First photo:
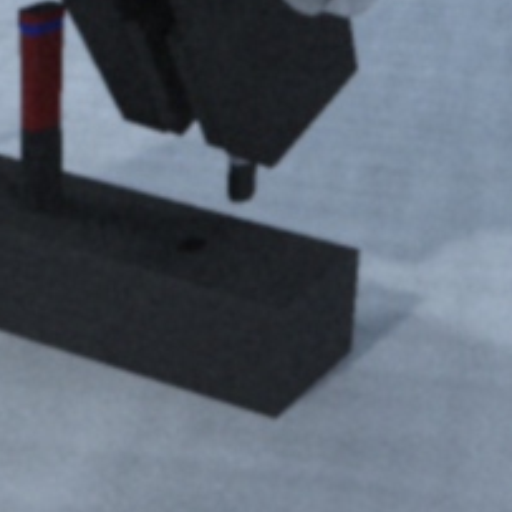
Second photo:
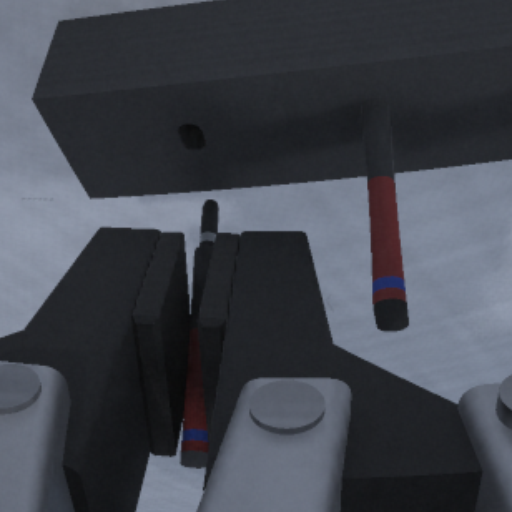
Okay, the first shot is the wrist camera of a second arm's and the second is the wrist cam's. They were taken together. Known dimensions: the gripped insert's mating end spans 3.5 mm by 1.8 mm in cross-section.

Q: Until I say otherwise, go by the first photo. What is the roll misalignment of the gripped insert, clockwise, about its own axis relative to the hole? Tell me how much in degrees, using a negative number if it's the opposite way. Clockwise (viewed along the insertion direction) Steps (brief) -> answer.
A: Across its leading end, its midline runs from (231, 202) to (250, 197)
Matched to the hole, that would run from (234, 203) to (247, 196)
So it's rolled about 18° clockwise
So: 18
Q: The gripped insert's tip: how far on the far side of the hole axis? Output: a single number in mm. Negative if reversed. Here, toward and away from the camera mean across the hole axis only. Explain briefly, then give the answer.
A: The first photo: leading end at (241, 199), hole at (191, 244)
The second photo: leading end at (210, 206), hole at (192, 137)
Let g be the gap along the axis, d the offset away from the first photo's camera, and s the offset to the right in the first photo
s ≈ 4.9 mm
In the first photo it looks 4.9 mm out along the axis: 0.91 g + 0.4 d - 0.01 s = 4.9
In the second photo it looks 2.9 mm across the axis (right is positive): 0.76 d - 0.65 s = 2.9
Solving: g = 1.9 mm, d = 8.0 mm
So: 8.0
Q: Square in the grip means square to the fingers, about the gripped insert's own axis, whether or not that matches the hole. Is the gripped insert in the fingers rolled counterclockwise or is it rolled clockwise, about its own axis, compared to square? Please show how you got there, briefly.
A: Across its leading end, its midline runs from (231, 202) to (250, 197)
Square in the fingers, that would run from (233, 203) to (248, 196)
So it's rolled about 9° clockwise
So: clockwise
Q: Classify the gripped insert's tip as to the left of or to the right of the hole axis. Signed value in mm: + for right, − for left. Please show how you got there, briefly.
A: Leading end at (241, 199), hole at (191, 244)
Gap along the axis ≈ 1.8 mm
Pushed straight in, it lands at (240, 215)
Its miss has a component of 47.8 px right
Scale that way ≈ 9.67 px/mm
Offset = 47.8 / 9.67 = 4.9 mm
So: 4.9
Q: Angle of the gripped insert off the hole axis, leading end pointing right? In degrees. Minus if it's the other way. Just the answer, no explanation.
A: 0
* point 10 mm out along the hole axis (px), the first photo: (194, 151)
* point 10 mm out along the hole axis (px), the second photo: (181, 219)
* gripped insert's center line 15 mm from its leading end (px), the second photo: (202, 331)
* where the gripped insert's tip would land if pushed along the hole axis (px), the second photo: (211, 192)
